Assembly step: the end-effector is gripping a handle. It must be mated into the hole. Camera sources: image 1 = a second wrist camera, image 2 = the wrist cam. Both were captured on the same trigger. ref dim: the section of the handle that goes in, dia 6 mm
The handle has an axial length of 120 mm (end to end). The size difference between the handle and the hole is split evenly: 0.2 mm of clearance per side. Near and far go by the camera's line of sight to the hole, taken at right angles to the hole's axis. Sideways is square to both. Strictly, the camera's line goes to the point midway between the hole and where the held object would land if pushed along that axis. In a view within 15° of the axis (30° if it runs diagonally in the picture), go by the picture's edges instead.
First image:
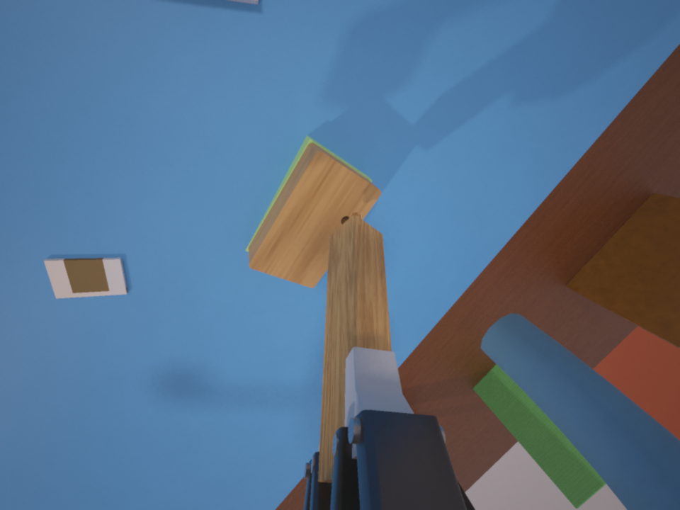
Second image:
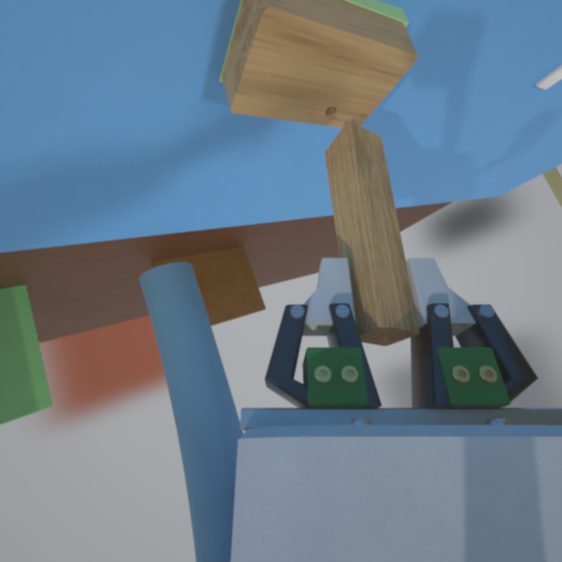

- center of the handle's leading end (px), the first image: [355, 215]
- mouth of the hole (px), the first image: [345, 220]
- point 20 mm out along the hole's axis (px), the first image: [356, 236]
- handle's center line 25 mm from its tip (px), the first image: [355, 245]
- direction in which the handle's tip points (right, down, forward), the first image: [0.01, -0.71, 0.71]
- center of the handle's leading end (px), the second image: [348, 124]
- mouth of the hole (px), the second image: [330, 111]
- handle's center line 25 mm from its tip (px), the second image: [354, 155]
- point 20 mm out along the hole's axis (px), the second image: [341, 142]
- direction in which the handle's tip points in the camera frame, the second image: [0.00, -0.88, 0.48]
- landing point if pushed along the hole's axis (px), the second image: [343, 110]
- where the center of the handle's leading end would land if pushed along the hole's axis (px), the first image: [350, 209]
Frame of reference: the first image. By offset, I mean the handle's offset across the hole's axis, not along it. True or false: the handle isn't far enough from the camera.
True
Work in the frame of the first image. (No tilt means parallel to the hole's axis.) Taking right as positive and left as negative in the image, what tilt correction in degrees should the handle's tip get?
-21°
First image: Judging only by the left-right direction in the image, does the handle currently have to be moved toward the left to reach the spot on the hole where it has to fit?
Yes
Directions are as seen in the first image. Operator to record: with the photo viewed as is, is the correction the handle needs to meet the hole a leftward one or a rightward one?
Leftward
